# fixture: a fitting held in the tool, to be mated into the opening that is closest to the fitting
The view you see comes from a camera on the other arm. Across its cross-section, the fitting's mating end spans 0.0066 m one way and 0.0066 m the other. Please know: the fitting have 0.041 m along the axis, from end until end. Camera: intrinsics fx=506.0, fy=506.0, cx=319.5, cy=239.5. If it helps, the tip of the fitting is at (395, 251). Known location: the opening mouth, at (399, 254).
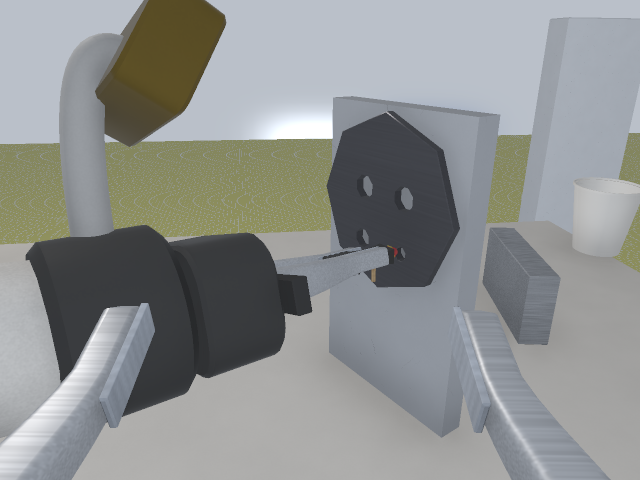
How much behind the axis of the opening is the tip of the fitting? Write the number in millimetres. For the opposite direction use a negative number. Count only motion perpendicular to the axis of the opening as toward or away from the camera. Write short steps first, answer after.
Tip at (395, 251), opening at (399, 254)
Gap along the axis ≈ 5.3 mm
Pushed straight in, it lands at (402, 248)
Its miss has a component of 4.8 px toward the viewer
Scale that way ≈ 1.35 px/mm
Offset = 4.8 / 1.35 = 3.6 mm
=> -3.6
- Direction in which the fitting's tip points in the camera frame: [0.81, -0.18, 0.56]
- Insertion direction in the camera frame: [0.81, -0.21, 0.55]
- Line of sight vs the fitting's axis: 48 degrees
